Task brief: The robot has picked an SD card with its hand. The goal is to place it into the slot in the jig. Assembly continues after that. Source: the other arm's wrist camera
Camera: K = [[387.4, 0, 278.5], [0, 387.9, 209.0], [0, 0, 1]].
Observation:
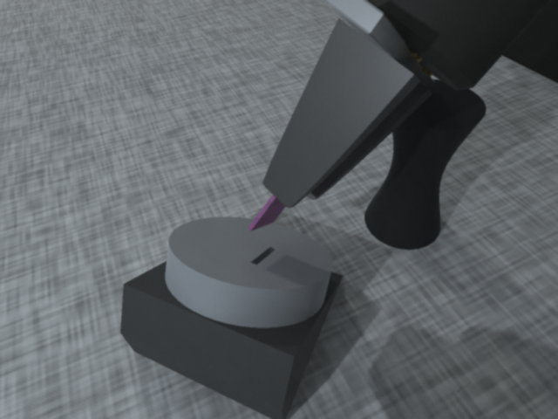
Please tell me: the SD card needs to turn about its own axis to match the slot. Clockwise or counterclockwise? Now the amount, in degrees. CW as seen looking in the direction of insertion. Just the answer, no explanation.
Counterclockwise, 6 degrees
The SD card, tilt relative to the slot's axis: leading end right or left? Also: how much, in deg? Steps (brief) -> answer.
Leading end at (261, 225)
10 mm back along its center line: (271, 211)
If it were straight, that would be at (264, 207)
The difference has a component of 7.9 px right
At about 1.96 px/mm, that's 7.9 / 1.96 = 4.0 mm
Its rear end leans asin(4.0 / 10) = 24° that way, so its leading end points left
Final answer: Left, 24 degrees
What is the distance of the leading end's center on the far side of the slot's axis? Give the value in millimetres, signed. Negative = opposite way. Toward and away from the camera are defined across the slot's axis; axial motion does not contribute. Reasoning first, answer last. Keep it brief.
Leading end at (261, 225), slot at (264, 255)
Gap along the axis ≈ 15.6 mm
Pushed straight in, it lands at (256, 252)
Its miss has a component of 1.1 px farther from the camera
Scale that way ≈ 0.79 px/mm
Offset = 1.1 / 0.79 = 1.4 mm
Final answer: 1.4
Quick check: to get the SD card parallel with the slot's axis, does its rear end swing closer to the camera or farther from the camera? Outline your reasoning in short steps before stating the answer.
Leading end at (261, 225)
10 mm back along its center line: (271, 211)
If it were straight, that would be at (264, 207)
The difference has a component of 0.9 px closer to the camera
At about 0.6 px/mm, that's 0.9 / 0.6 = 1.5 mm
Its rear end leans asin(1.5 / 10) = 9° that way, so its leading end points farther from the camera
Final answer: Farther
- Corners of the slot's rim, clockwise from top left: (250, 262), (270, 246), (276, 248), (256, 264)
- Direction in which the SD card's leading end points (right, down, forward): [-0.55, 0.72, 0.41]
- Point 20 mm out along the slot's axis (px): (270, 219)
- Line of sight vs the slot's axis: 65 degrees
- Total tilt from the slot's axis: 26 degrees
